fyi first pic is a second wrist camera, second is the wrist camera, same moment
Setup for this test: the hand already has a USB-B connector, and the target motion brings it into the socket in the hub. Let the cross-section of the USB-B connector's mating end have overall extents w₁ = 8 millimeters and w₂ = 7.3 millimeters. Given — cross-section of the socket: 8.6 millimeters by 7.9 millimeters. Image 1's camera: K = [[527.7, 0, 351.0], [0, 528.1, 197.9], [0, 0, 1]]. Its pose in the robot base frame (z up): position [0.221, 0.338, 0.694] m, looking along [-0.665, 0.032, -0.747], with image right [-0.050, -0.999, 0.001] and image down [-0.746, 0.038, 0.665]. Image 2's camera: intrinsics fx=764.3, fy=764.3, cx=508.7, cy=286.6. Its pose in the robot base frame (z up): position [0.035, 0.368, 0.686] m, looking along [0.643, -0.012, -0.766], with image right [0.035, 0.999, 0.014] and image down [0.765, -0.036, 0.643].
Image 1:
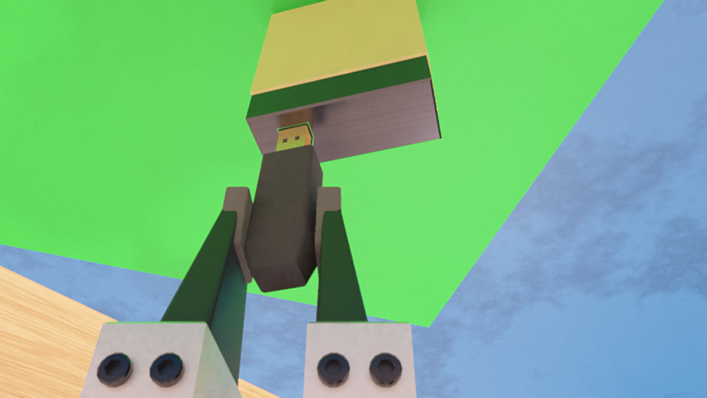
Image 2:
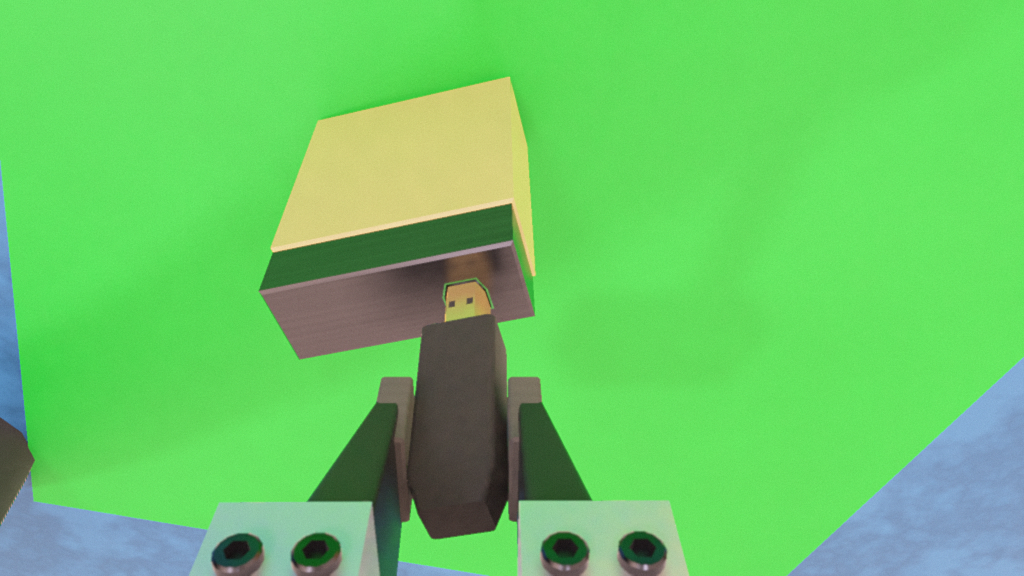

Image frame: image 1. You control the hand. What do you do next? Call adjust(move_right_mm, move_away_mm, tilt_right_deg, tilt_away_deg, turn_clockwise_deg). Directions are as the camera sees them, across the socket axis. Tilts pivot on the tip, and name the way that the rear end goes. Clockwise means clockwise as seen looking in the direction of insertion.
adjust(0.1, 0.0, 0, 0, 0)
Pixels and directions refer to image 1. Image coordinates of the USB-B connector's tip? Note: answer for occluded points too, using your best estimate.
[297, 137]
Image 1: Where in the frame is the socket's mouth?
[297, 137]
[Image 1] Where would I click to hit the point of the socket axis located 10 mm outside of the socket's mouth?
[294, 158]
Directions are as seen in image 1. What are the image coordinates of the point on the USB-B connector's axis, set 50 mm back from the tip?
[279, 273]
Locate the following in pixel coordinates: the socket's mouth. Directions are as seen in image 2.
[466, 296]
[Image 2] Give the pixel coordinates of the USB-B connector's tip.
[466, 297]
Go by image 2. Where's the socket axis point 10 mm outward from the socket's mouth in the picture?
[464, 330]
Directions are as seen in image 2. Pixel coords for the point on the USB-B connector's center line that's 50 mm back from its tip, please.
[457, 513]
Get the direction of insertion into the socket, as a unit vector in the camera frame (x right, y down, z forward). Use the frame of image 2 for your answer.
[-0.01, -0.64, 0.77]
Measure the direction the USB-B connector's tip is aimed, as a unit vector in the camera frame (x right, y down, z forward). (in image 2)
[-0.02, -0.64, 0.77]
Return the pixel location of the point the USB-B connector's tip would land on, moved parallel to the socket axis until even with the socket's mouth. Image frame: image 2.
[466, 296]
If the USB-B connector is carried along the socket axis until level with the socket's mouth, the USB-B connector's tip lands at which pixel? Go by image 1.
[297, 137]
